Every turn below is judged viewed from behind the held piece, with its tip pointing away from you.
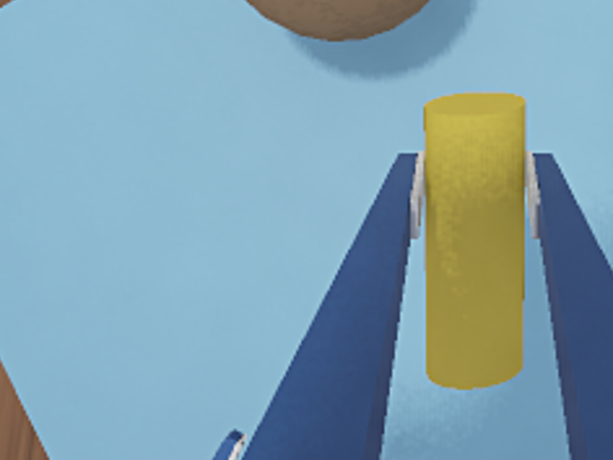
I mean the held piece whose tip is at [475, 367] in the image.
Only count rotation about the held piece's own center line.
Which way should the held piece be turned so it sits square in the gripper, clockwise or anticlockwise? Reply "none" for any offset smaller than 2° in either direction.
clockwise
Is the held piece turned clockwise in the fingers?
no
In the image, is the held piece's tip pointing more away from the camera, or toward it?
away
